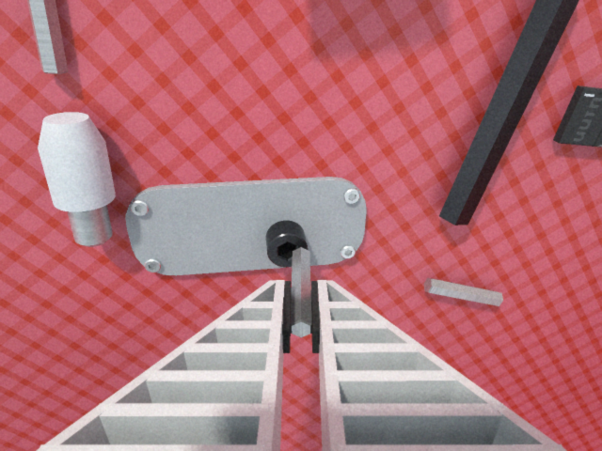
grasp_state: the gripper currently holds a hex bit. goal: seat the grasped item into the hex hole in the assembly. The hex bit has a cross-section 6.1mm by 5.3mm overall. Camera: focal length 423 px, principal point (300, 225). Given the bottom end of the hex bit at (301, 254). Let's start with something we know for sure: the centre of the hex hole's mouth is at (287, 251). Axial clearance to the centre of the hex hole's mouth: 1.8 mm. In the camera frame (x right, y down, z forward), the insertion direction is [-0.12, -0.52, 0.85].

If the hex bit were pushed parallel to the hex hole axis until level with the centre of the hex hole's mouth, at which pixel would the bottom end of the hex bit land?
(300, 251)
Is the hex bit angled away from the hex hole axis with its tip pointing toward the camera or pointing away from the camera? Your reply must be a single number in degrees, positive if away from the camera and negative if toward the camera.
1
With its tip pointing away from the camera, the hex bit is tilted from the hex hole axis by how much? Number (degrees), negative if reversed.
1
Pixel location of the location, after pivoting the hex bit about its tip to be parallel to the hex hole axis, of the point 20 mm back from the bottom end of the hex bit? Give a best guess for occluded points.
(309, 297)
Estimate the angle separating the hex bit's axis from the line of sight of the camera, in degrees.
35
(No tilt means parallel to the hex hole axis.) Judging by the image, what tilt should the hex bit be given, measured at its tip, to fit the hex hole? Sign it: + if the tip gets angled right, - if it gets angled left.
-7°
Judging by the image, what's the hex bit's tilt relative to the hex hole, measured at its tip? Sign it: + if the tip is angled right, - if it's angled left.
7°
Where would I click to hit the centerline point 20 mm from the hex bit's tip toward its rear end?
(301, 297)
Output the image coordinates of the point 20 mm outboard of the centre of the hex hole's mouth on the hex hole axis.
(294, 293)
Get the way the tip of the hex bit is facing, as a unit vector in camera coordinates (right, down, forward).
[0.00, -0.51, 0.86]
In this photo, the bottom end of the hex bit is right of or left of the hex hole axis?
Right
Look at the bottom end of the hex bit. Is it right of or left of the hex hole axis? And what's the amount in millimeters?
3.9 mm right
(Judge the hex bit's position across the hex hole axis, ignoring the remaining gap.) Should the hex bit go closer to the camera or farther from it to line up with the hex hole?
Closer
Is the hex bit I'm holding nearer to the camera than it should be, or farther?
It's farther than it should be.
